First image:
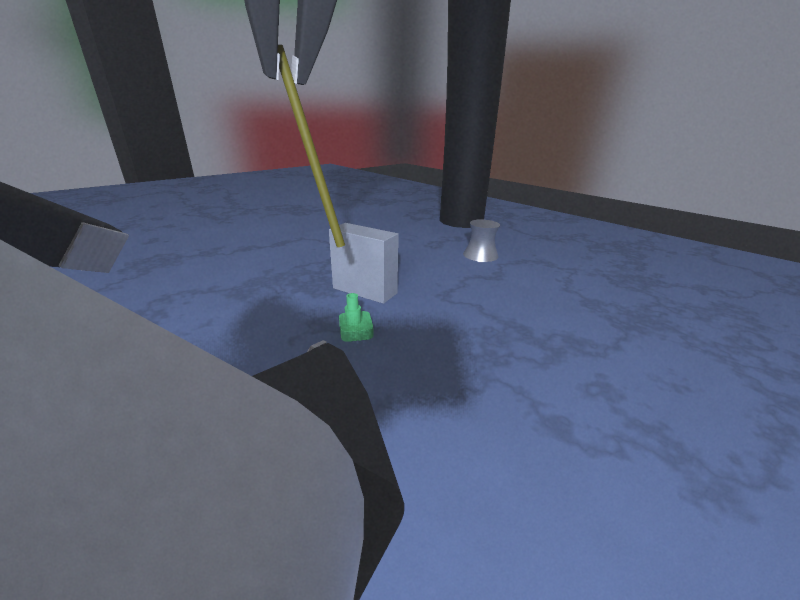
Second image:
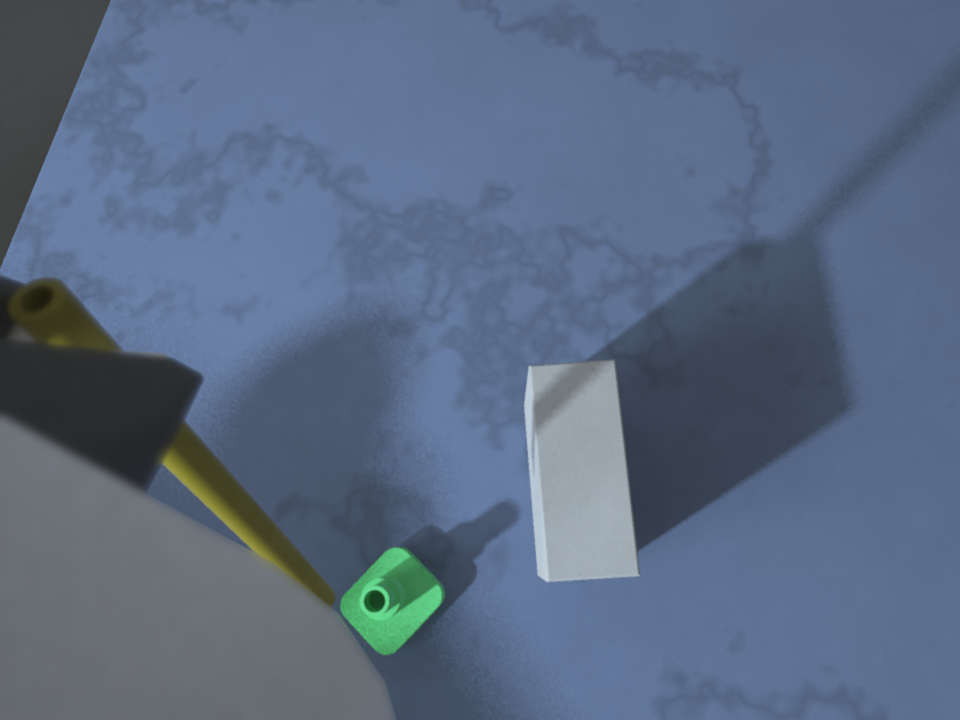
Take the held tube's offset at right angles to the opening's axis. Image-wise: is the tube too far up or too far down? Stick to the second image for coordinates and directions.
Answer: Too far up
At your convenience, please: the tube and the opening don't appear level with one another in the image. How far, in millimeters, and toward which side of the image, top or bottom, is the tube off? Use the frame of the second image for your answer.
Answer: Toward the top, 3.5 mm
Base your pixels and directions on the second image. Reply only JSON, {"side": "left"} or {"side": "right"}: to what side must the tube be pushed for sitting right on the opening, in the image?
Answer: {"side": "right"}
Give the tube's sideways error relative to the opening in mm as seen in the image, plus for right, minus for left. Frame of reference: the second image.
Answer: -6.3 mm
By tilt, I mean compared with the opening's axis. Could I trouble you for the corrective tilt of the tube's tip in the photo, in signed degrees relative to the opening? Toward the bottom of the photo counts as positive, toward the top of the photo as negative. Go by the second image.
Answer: -18°
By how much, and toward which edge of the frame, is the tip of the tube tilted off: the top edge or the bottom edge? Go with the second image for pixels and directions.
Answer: 18° toward the bottom edge
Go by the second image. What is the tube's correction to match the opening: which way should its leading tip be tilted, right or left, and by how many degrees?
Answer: Left, 2 degrees
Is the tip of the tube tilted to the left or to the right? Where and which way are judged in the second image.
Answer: The tip is tilted to the right.
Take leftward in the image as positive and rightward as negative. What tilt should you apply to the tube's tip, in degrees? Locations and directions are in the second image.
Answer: 2°
